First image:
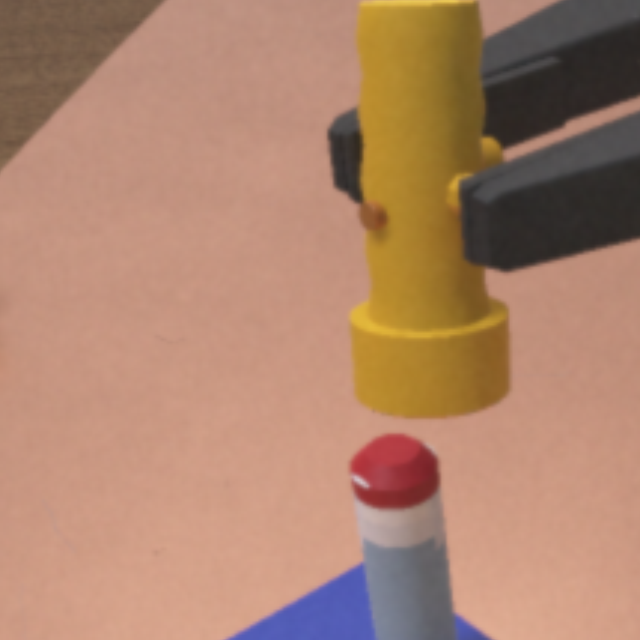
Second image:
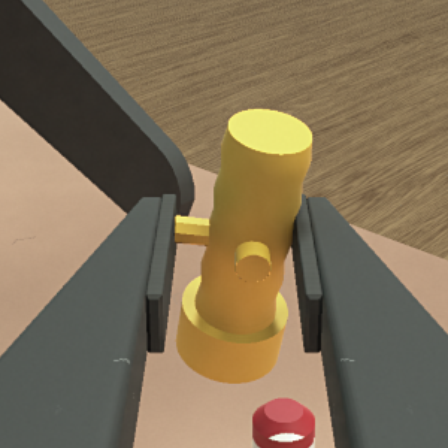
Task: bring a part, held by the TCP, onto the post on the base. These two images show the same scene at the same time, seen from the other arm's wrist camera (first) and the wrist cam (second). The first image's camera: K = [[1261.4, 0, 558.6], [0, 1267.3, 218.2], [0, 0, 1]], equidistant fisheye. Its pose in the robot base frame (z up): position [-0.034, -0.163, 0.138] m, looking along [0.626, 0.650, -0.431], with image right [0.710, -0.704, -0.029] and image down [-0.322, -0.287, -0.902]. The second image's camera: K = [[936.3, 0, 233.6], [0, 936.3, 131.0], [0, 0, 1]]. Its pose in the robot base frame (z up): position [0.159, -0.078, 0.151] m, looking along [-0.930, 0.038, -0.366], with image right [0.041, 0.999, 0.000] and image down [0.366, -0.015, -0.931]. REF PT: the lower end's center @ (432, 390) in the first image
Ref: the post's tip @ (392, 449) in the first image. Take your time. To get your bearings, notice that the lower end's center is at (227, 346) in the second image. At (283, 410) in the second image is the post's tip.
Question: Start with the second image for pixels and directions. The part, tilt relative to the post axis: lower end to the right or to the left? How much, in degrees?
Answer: 9 deg left

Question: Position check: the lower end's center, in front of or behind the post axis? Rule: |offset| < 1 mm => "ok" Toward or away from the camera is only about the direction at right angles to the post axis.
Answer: ok

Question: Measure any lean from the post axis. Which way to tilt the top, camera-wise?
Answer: Away from the camera.

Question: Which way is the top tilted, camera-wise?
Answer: Toward the camera.

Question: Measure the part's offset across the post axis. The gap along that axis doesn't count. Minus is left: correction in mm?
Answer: 9 mm
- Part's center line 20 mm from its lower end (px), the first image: (424, 203)
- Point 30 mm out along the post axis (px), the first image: (365, 211)
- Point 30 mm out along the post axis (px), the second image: (287, 247)
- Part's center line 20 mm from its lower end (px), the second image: (247, 246)
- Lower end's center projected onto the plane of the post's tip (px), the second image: (227, 410)
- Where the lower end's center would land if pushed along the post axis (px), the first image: (441, 484)
